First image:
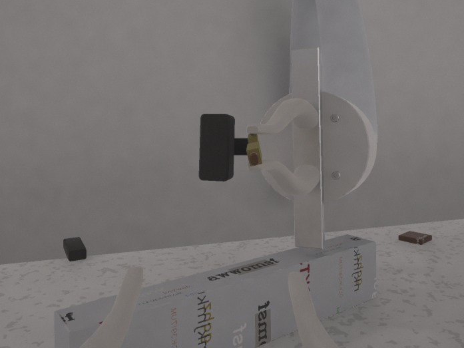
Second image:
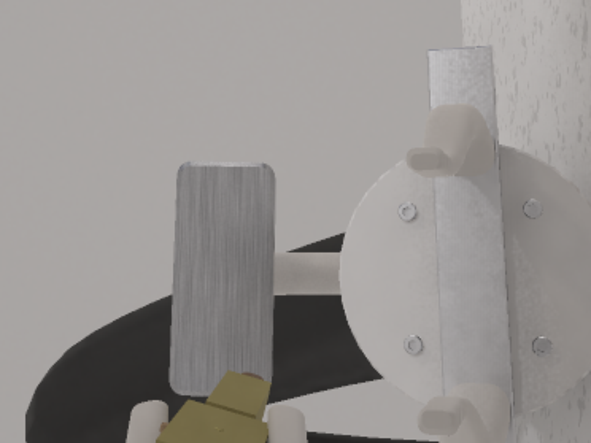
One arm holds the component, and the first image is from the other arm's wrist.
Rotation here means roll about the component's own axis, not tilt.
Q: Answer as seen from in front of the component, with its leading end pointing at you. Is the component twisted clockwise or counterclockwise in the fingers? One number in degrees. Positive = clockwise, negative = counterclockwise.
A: -12
